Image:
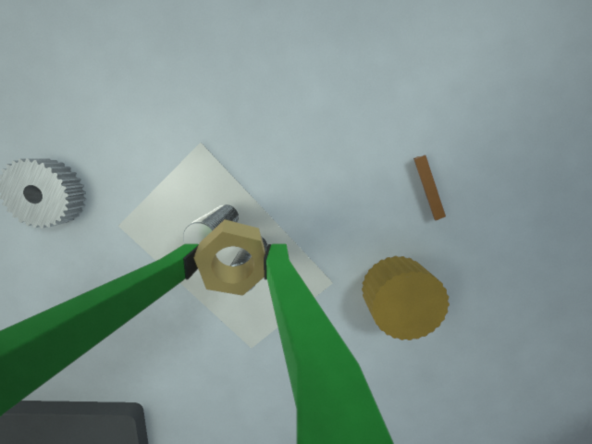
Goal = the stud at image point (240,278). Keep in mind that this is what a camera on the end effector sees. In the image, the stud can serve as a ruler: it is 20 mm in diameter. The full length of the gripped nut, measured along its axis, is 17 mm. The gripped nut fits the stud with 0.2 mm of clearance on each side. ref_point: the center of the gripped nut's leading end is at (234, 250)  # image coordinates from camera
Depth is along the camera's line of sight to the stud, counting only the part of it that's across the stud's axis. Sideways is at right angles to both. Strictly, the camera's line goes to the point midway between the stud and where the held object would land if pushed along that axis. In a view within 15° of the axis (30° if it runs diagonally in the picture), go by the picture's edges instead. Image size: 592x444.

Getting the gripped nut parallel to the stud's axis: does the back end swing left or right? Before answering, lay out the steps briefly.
Leading end at (234, 250)
10 mm back along its center line: (233, 258)
If it were straight, that would be at (229, 256)
The difference has a component of 4.4 px right
At about 1.97 px/mm, that's 4.4 / 1.97 = 2.2 mm
Its back end leans asin(2.2 / 10) = 13° that way, so its leading end points left
Answer: left
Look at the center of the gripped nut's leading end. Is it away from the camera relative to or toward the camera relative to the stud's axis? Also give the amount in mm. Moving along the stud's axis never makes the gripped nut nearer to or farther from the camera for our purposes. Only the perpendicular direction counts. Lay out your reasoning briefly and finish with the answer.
Leading end at (234, 250), stud at (240, 278)
Gap along the axis ≈ 8.5 mm
Pushed straight on, it lands at (237, 245)
Its miss has a component of 28.5 px toward the camera
Scale that way ≈ 1.58 px/mm
Offset = 28.5 / 1.58 = 18.0 mm
Answer: toward, 18.0 mm
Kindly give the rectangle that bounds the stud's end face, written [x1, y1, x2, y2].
[225, 264, 255, 292]
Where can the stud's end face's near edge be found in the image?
(247, 266)
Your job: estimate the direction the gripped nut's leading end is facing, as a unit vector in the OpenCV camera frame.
[-0.18, -0.34, 0.92]
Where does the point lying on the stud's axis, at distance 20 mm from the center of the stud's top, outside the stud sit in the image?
(232, 295)
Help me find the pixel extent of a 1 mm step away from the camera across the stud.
1.5
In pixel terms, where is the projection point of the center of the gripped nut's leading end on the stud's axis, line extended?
(237, 285)
